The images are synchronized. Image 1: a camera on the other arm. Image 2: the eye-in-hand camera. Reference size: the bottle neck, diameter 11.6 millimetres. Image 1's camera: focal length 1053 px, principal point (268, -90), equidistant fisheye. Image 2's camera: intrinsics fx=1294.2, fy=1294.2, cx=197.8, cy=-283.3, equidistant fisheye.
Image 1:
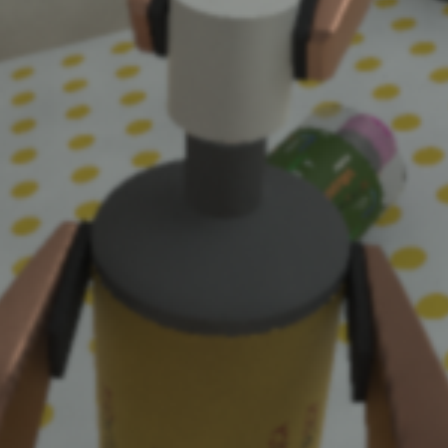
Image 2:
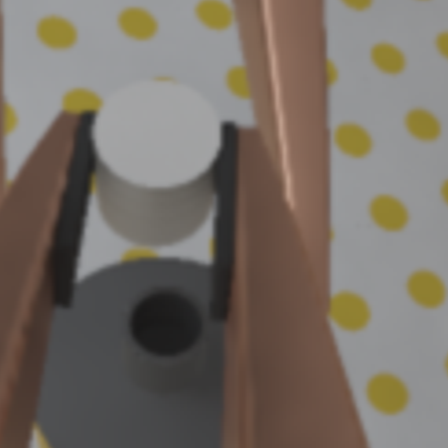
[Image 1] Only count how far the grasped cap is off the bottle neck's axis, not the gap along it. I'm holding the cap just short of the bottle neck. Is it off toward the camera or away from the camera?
It's off toward the camera.
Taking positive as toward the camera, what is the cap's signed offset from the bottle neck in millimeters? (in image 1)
+14 mm
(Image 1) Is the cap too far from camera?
No
